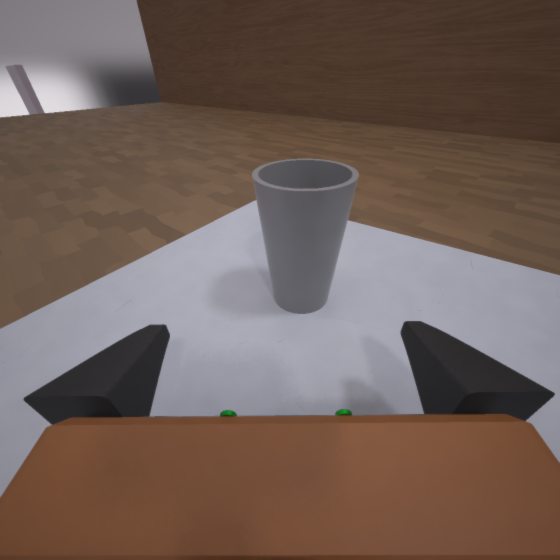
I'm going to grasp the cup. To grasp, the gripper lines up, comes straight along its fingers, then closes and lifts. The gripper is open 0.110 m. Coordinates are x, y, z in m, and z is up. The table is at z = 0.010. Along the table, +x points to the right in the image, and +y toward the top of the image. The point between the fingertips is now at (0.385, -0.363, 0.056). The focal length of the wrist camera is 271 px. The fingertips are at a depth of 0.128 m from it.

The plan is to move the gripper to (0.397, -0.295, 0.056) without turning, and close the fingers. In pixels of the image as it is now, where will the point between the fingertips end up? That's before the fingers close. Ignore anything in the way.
(301, 251)

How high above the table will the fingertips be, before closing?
0.046 m

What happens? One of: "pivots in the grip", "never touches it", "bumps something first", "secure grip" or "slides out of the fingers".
secure grip

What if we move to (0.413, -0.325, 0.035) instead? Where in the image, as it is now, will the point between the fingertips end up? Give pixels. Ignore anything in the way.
(329, 305)

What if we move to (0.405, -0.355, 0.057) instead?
(325, 314)

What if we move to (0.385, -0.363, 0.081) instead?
(283, 287)

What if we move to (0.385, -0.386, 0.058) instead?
(285, 369)
